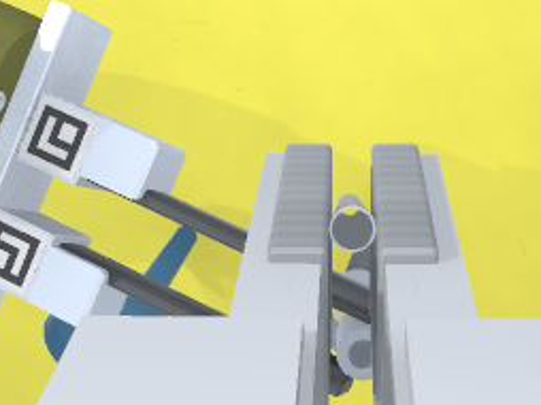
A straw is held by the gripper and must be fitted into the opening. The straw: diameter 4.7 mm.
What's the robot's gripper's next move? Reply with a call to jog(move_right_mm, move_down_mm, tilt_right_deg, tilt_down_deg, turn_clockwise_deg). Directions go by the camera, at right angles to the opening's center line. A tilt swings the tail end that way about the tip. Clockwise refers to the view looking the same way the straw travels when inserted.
jog(3.0, 32.0, 0, 0, 0)

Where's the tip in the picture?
(349, 205)

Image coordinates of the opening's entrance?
(363, 354)

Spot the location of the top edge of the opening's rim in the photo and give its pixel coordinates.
(363, 339)

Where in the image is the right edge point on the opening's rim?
(377, 354)

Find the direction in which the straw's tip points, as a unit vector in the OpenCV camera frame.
[0.02, -0.08, 1.00]

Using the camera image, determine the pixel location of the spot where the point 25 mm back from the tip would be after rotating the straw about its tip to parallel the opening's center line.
(349, 208)

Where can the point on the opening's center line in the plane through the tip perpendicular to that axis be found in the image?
(363, 356)

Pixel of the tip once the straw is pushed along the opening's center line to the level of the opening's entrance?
(349, 204)
